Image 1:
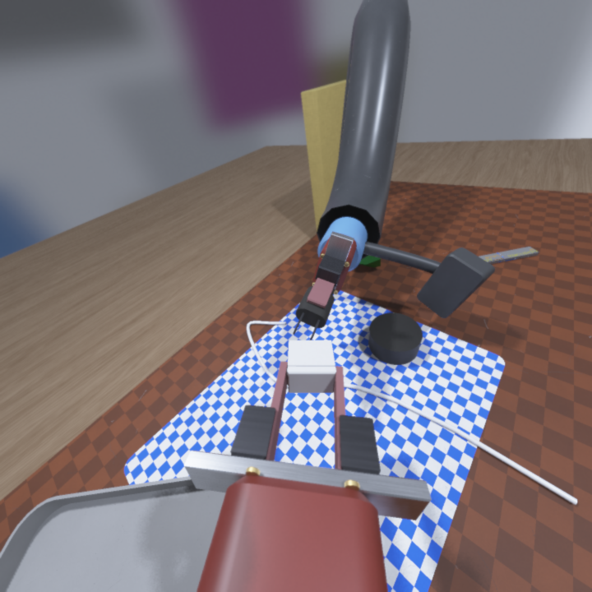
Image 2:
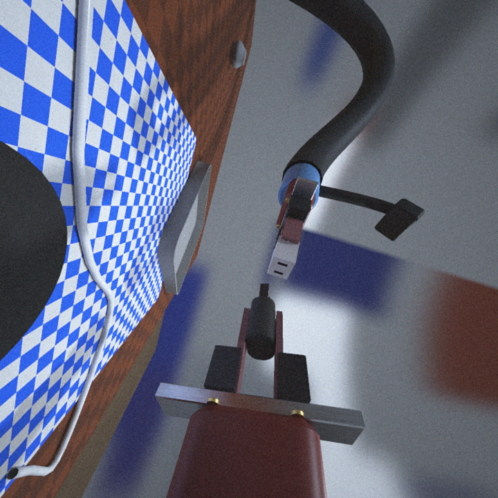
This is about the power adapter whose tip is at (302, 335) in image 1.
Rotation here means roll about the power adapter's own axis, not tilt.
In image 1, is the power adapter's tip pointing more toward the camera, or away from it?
toward
